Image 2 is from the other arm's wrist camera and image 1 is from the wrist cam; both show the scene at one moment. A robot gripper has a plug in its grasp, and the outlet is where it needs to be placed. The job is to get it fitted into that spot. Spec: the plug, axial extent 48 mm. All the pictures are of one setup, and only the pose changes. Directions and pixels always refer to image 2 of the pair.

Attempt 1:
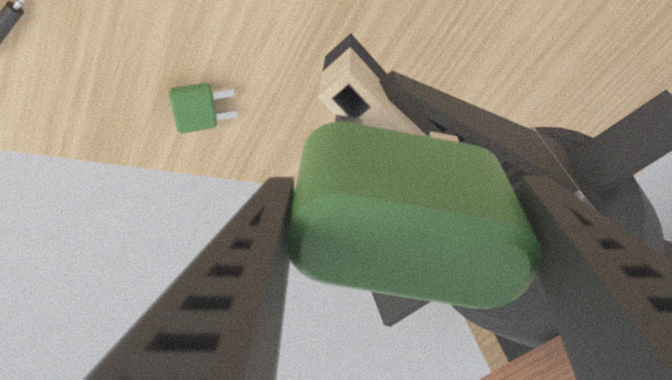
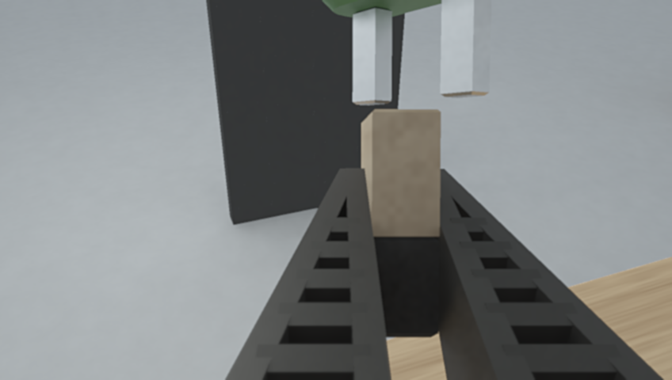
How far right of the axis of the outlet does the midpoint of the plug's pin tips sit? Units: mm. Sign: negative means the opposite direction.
3
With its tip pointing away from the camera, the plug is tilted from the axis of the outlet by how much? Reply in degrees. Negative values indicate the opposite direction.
1
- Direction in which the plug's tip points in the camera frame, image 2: [0.00, 1.00, 0.09]

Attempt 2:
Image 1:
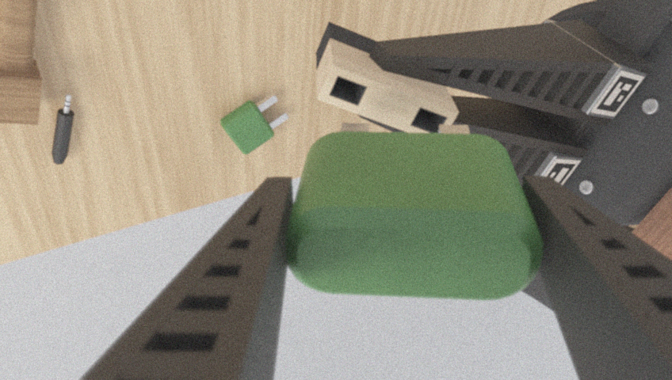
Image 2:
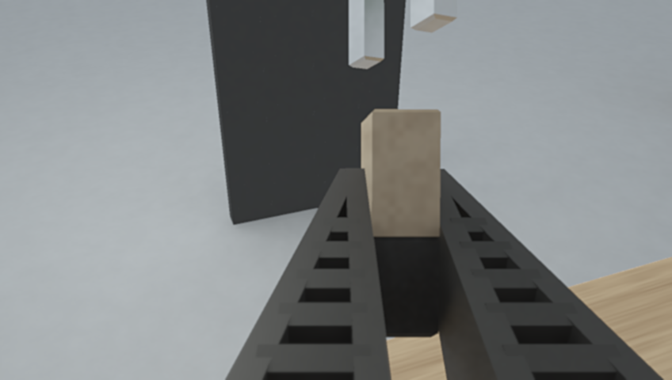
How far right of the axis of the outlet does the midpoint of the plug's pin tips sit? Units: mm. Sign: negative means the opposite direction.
0
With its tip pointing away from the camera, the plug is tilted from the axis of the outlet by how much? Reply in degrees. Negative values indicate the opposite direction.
-7
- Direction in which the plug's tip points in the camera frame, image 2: [0.00, 1.00, -0.06]
